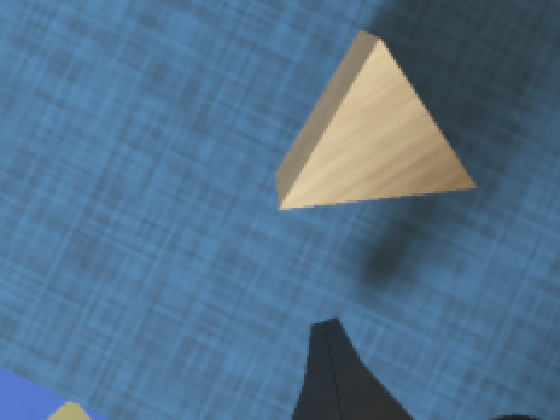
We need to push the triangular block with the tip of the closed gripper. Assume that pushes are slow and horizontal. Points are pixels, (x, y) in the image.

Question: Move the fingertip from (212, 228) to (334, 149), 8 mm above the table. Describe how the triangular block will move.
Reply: It slides along with almost no turn.
